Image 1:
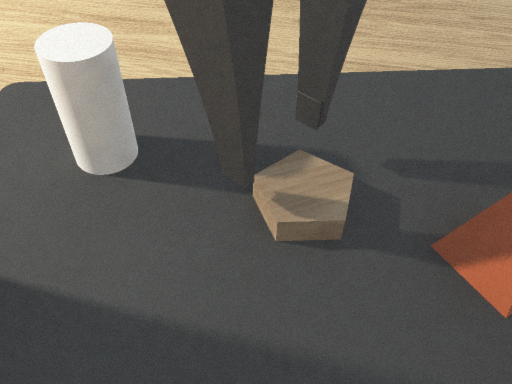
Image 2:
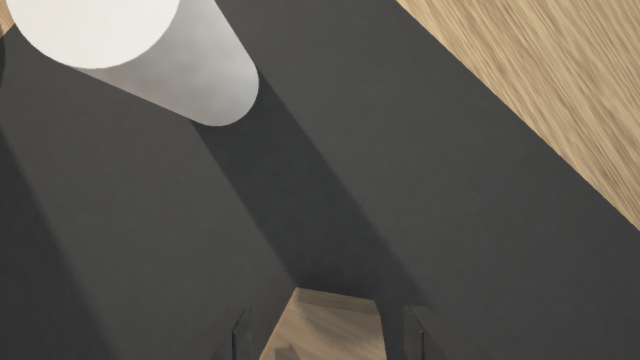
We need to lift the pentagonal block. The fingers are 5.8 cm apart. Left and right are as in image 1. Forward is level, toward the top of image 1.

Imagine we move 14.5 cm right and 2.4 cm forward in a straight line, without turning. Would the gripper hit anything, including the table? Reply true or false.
false
